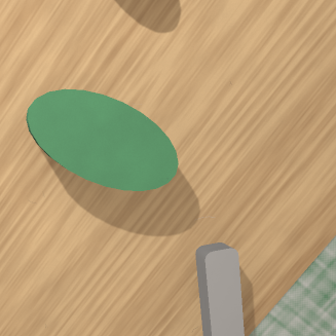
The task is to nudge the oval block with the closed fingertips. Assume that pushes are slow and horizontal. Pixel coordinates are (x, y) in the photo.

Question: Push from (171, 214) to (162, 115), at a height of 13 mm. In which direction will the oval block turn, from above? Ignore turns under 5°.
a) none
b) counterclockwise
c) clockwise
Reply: b

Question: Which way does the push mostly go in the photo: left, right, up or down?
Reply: up
